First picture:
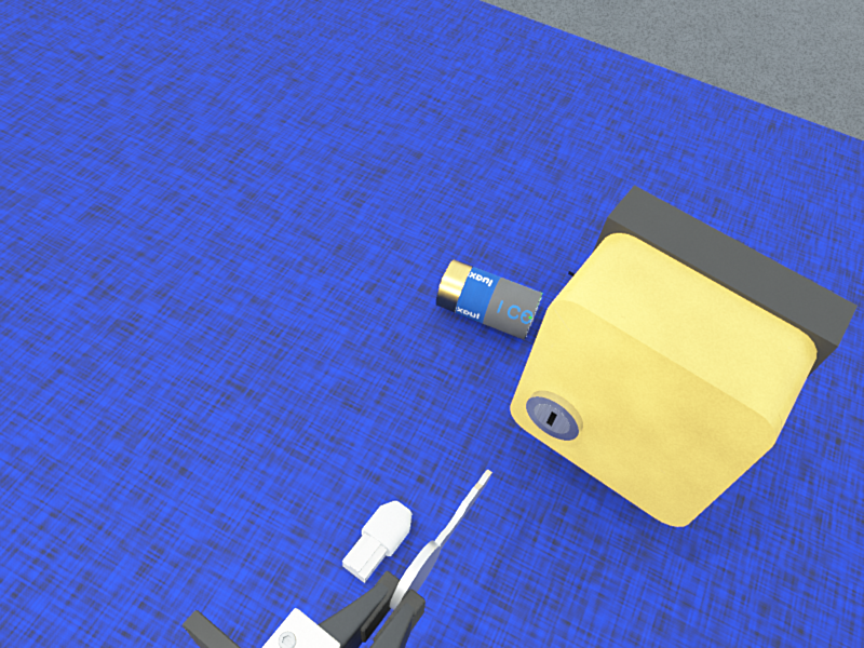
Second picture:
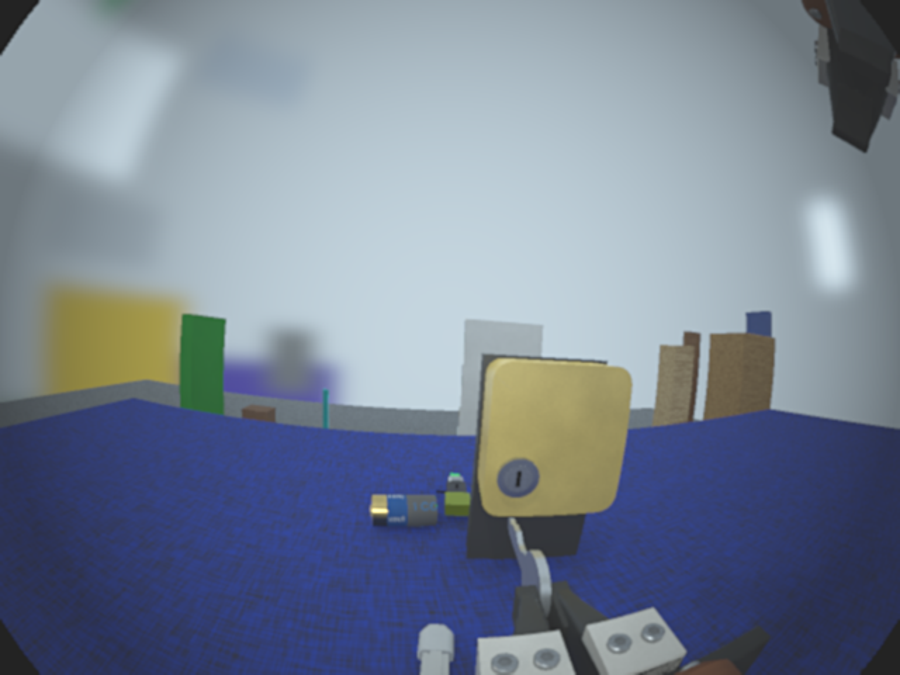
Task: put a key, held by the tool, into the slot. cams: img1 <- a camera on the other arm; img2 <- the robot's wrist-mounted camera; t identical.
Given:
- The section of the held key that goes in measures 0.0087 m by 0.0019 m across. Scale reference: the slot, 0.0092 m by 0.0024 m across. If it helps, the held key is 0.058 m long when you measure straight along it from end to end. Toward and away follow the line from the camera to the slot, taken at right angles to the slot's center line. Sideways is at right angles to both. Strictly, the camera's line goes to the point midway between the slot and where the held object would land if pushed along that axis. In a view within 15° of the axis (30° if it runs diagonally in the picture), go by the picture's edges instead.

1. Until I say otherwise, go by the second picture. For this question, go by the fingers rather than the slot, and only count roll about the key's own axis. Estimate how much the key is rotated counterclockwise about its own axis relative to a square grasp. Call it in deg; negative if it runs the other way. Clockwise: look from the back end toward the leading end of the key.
-1

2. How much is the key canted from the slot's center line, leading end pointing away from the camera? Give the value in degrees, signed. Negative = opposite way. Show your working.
If it were straight, the key would be seen about 32° from end-on
It's seen about 33° from end-on
Its back end leans 33 - 32 = 1° farther from the camera, so its leading end points closer to the camera
Answer: -1

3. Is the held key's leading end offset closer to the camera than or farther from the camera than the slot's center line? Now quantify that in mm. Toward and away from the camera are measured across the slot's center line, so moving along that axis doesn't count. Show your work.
The second picture: leading end at [510, 520], slot at [518, 479]
The first picture: leading end at [489, 472], slot at [551, 418]
Let g be the gap along the axis, d the offset away from the second picture's camera, and s the offset to the right in the second picture
s ≈ -10.2 mm
In the second picture it looks 15.6 mm out along the axis: 0.43 g + 0.9 d + 0.06 s = 15.6
In the first picture it looks 28.5 mm out along the axis: 0.86 g + 0.45 d - 0.26 s = 28.5
Solving: g = 27.5 mm, d = 4.9 mm
Answer: 4.9 mm farther
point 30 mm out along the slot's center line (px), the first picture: [507, 479]
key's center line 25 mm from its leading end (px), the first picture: [450, 527]
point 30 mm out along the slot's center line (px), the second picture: [531, 505]
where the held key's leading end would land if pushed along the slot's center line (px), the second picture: [502, 493]
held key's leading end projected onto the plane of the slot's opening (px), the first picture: [529, 418]
